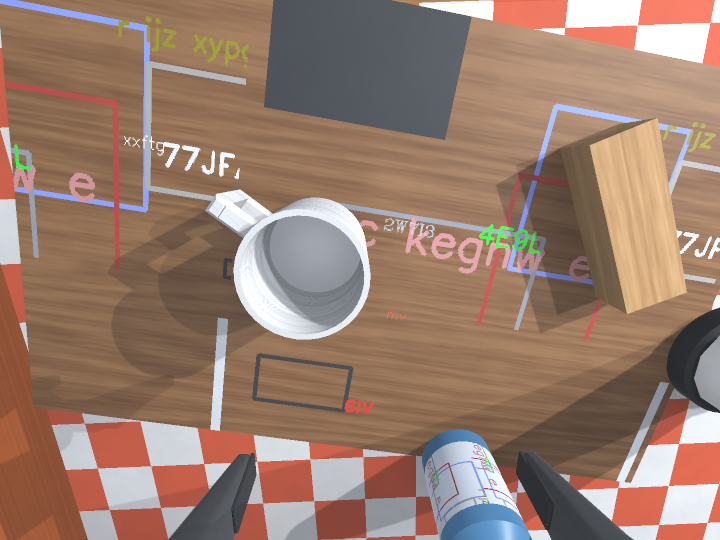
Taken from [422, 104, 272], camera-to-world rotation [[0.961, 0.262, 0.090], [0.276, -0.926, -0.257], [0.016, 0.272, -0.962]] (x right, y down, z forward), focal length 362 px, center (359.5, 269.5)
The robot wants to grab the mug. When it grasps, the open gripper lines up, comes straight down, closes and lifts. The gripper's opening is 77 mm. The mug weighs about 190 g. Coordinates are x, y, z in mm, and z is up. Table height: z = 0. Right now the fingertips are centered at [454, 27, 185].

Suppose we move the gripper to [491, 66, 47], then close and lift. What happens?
A finger hits the mug on the way in.

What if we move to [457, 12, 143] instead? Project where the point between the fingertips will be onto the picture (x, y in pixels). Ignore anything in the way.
[374, 412]

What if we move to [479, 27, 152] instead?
[439, 408]
